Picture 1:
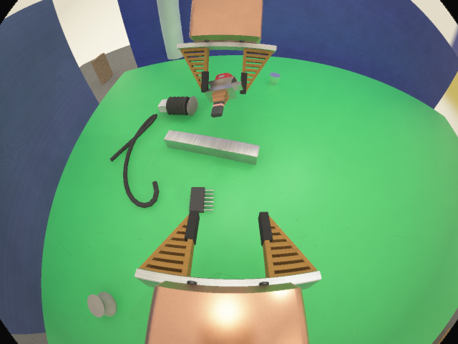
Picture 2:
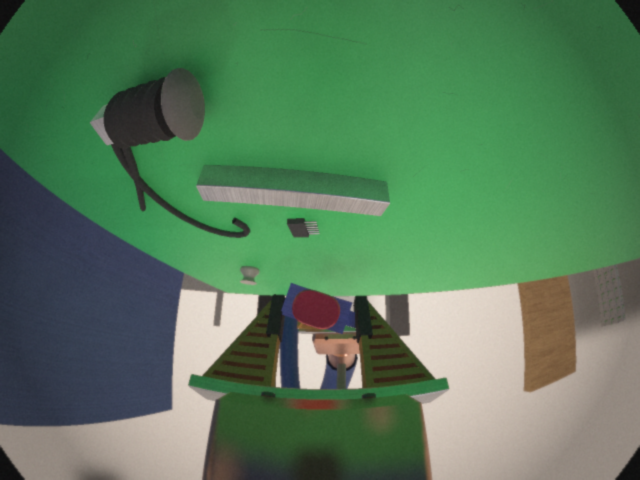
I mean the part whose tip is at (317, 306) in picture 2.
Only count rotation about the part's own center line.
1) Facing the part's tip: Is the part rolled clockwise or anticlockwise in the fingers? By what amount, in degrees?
Anticlockwise, 17°
